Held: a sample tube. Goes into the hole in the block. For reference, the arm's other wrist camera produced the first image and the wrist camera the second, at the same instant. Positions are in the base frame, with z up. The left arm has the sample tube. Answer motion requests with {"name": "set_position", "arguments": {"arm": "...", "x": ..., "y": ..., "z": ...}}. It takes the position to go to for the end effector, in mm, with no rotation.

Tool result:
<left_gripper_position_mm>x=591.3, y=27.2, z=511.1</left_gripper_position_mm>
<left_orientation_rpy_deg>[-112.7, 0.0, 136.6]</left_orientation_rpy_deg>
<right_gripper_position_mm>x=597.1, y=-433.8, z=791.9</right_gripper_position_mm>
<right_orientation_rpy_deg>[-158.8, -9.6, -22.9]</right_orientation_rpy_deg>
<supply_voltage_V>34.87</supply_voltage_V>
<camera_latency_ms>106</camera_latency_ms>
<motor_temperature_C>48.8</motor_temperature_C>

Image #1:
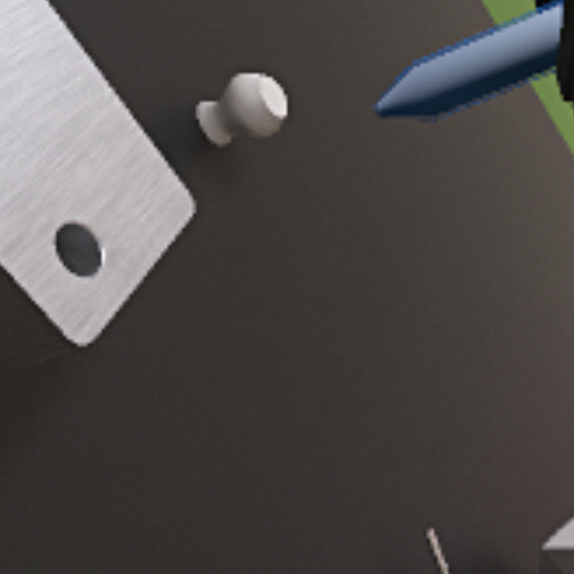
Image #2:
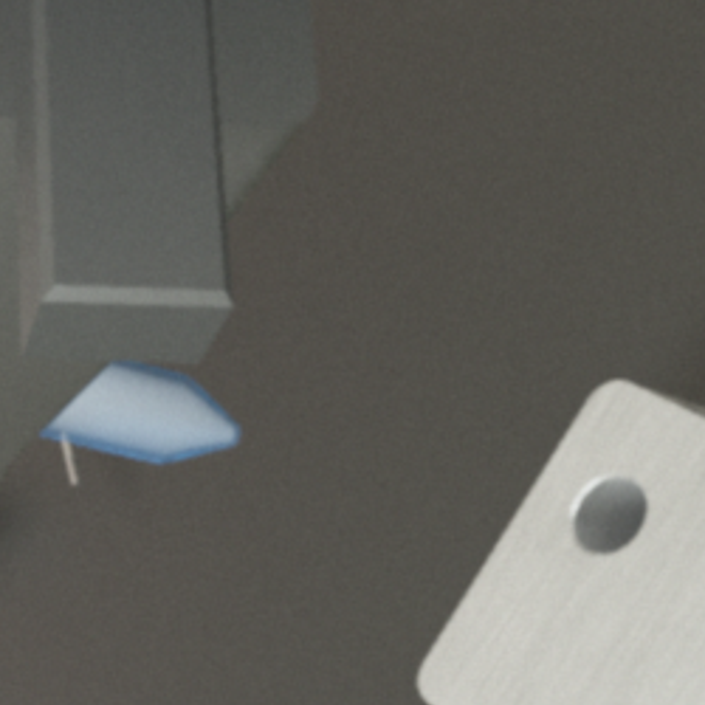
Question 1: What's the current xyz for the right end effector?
x=597.1, y=-433.8, z=791.9
